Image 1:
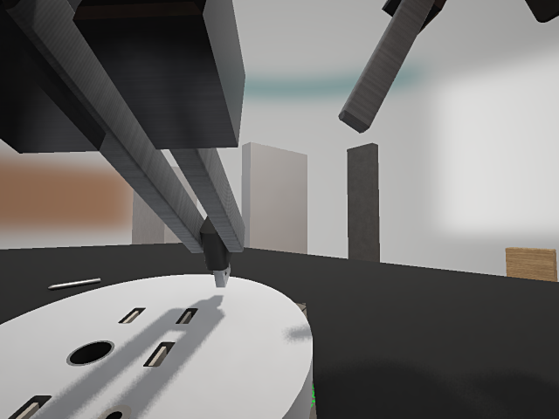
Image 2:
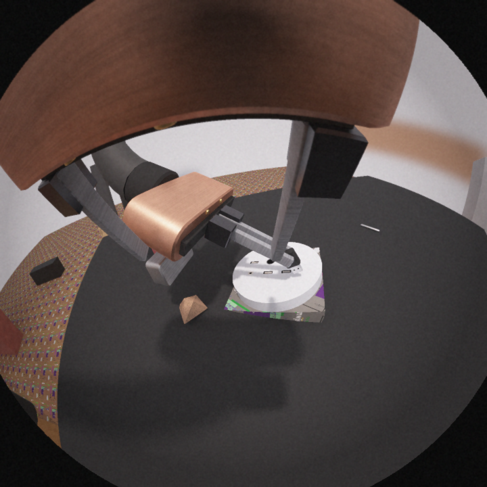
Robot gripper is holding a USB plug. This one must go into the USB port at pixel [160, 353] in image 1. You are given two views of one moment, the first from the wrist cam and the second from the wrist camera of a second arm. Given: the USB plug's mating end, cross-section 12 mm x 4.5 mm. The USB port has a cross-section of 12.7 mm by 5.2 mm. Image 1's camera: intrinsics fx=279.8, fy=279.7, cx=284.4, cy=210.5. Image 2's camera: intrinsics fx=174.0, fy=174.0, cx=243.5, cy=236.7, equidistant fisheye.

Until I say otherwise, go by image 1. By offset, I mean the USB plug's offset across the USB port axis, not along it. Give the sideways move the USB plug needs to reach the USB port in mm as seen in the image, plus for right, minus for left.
-25.0 mm
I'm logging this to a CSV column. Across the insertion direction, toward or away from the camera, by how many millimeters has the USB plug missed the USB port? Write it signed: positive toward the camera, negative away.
-35.0
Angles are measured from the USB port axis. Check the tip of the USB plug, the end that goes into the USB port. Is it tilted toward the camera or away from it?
Away from it
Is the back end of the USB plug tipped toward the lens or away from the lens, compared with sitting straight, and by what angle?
Toward the lens, 19°
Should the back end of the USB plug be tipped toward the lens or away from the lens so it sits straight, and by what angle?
Away from the lens, 19°
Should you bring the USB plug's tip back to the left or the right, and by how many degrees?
The left, 7°
